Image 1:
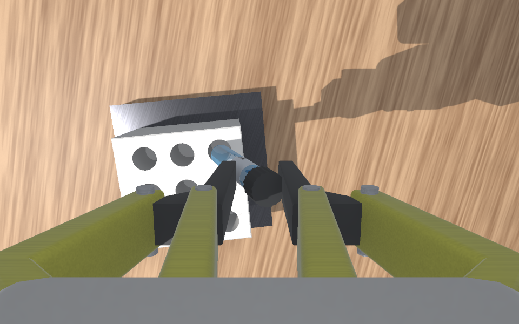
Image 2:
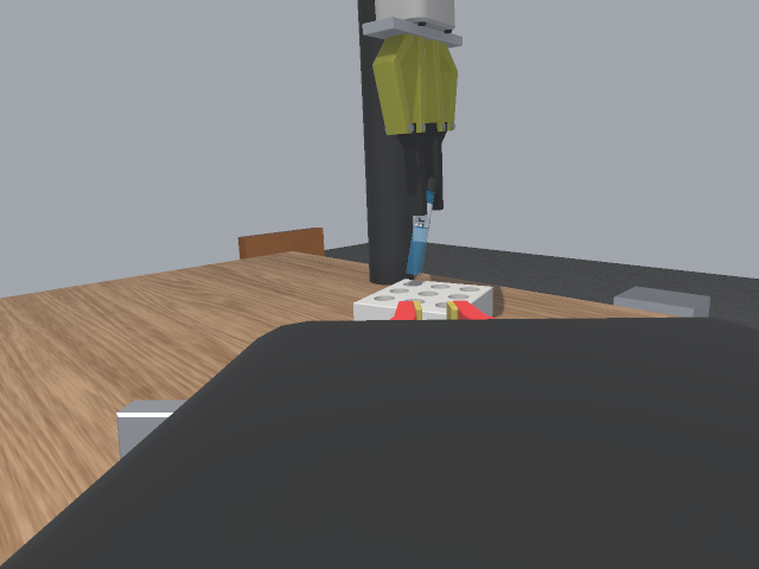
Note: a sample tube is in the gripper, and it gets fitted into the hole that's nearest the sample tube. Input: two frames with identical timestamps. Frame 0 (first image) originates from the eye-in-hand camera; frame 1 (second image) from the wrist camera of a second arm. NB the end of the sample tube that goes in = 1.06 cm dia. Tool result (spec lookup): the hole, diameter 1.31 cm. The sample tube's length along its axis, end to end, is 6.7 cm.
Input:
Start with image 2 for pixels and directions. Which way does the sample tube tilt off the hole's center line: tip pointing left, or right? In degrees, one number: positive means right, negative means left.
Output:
-10
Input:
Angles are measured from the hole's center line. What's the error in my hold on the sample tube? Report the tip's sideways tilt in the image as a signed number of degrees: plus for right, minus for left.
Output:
-10°
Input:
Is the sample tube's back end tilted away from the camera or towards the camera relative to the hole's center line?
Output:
away
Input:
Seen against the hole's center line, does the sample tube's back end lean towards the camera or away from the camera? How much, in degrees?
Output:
away, 14 deg
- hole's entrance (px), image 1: (219,151)
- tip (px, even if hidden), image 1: (220,154)
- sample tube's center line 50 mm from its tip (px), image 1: (252,177)
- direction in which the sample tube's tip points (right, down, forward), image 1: [-0.36, -0.21, 0.91]
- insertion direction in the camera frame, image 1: [-0.07, -0.19, 0.98]
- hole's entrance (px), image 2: (412,284)
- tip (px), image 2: (413,274)
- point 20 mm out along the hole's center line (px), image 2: (412,255)
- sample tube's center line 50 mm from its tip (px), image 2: (425,203)
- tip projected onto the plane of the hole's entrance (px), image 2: (413,284)
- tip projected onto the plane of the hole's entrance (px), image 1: (220,152)
